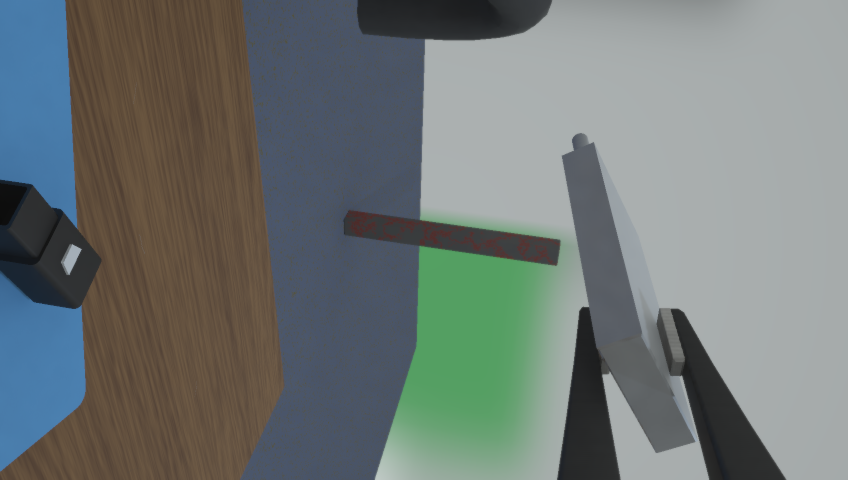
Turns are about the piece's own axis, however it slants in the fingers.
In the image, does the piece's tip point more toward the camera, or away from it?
away
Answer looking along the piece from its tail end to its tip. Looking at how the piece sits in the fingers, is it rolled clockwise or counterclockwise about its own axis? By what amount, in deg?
27° counterclockwise
